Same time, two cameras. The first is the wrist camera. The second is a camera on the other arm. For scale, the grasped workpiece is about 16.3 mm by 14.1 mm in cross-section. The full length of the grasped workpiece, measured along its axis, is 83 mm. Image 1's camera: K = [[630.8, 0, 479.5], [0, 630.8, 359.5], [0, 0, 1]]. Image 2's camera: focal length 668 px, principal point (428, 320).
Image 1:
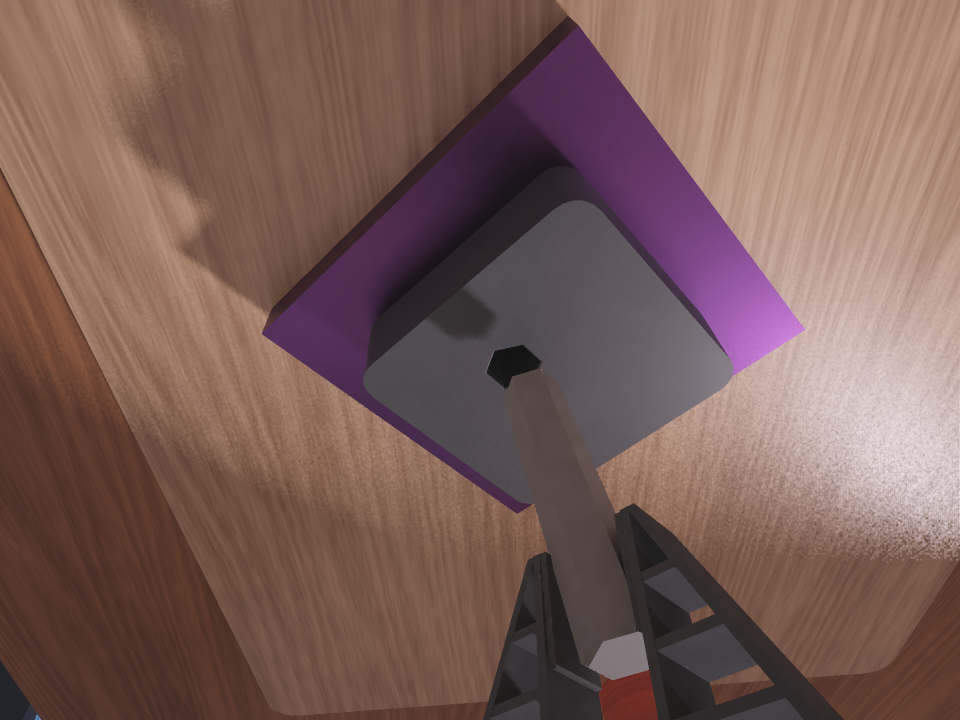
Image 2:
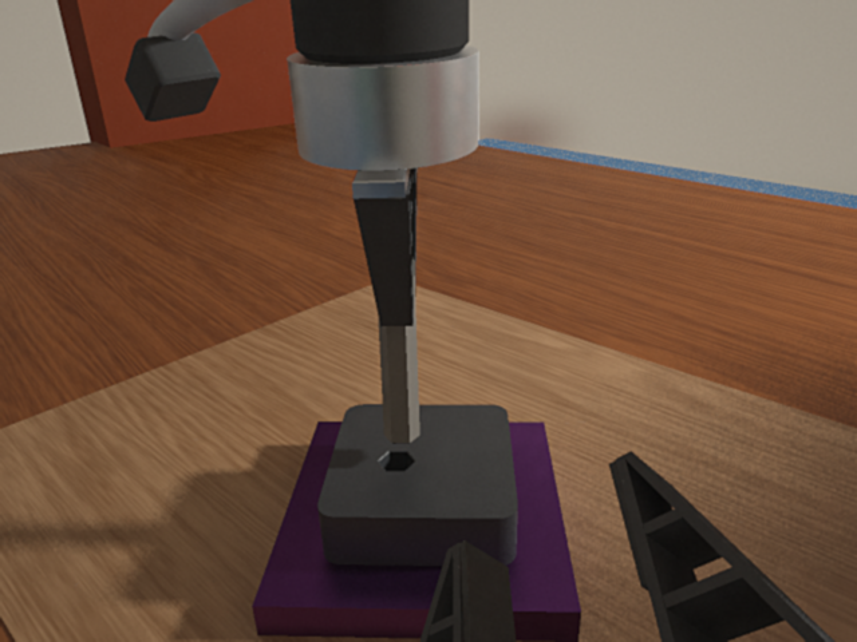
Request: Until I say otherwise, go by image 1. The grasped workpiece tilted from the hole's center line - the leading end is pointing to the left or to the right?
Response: left
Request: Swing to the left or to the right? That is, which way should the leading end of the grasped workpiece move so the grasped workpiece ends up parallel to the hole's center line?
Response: right
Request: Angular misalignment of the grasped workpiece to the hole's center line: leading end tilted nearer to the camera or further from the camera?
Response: further
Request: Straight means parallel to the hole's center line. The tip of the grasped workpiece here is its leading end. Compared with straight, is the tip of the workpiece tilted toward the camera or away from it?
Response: The tip is tilted 4° away from the camera.
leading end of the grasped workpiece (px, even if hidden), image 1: (530, 390)
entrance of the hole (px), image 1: (513, 367)
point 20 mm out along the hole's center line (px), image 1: (520, 411)
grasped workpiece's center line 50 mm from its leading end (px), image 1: (577, 518)
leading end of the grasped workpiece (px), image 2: (402, 437)
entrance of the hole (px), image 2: (396, 460)
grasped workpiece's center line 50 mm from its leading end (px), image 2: (397, 333)
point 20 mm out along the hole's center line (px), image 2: (394, 423)
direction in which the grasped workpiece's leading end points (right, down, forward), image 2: [0.02, 0.95, 0.31]
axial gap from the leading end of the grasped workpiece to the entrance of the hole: 10.9 mm
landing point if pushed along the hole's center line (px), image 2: (403, 457)
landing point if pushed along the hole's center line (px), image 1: (526, 367)
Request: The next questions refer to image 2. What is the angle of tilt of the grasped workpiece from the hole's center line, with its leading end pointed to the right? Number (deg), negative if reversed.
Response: -1
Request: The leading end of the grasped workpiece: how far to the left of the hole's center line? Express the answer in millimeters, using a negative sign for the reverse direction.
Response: -3.0
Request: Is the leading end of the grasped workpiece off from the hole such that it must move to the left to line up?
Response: yes
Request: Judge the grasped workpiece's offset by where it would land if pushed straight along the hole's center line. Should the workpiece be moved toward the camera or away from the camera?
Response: toward the camera
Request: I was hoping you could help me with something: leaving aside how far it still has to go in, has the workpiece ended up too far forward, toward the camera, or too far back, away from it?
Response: back
